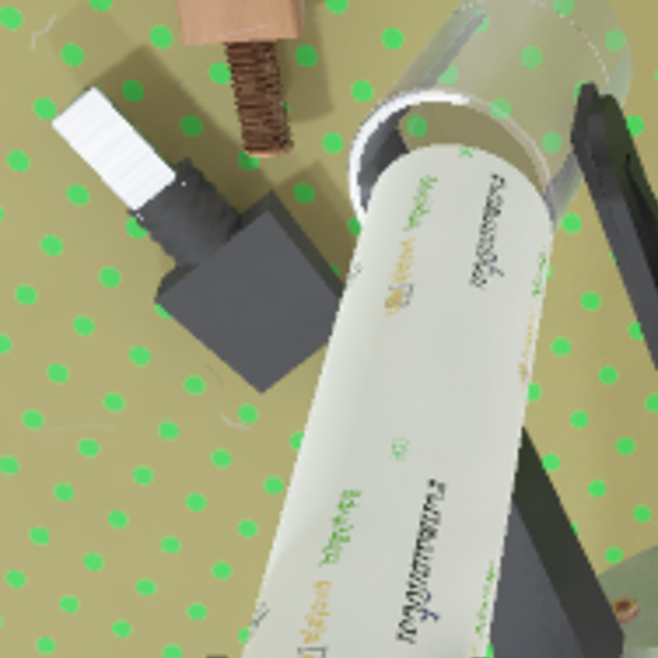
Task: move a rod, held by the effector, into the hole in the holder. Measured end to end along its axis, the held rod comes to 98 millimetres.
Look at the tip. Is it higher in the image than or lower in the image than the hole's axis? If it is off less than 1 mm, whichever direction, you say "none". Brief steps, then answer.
Tip at (460, 228), hole at (451, 195)
Gap along the axis ≈ 7.3 mm
Pushed straight in, it lands at (476, 202)
Its miss has a component of 6.2 px toward the bottom of the picture
Scale that way ≈ 8.57 px/mm
Offset = 6.2 / 8.57 = 0.7 mm
Answer: none
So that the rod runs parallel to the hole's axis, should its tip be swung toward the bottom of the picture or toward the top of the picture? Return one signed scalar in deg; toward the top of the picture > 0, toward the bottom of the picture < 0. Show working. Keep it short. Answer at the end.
Tip at (460, 228)
50 mm back along its center line: (398, 514)
If it were straight, that would be at (327, 441)
The difference has a component of 76.6 px toward the bottom of the picture
At about 9.61 px/mm, that's 76.6 / 9.61 = 8.0 mm
Its tail end leans asin(8.0 / 50) = 9° that way, so its tip points toward the top of the picture
Answer: -9
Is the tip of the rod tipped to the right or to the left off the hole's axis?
Left
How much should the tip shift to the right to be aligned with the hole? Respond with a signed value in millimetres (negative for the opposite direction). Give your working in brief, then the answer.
Tip at (460, 228), hole at (451, 195)
Gap along the axis ≈ 7.3 mm
Pushed straight in, it lands at (476, 202)
Its miss has a component of 24.9 px to the right
Scale that way ≈ 8.58 px/mm
Offset = 24.9 / 8.58 = 2.9 mm
Answer: -2.9
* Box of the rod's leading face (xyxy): [368, 145, 551, 305]
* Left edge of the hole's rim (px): (358, 192)
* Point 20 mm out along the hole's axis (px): (404, 267)
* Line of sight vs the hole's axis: 27 degrees
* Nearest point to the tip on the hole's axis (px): (434, 220)
